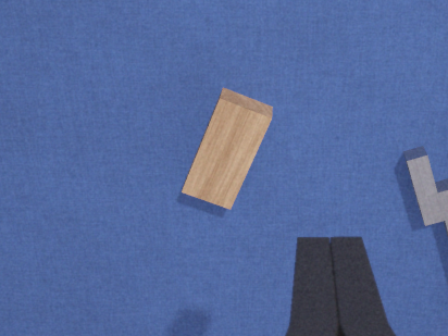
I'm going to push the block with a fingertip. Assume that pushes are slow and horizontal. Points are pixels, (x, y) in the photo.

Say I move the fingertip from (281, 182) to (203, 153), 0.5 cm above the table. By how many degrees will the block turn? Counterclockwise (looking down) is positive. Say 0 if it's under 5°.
-52
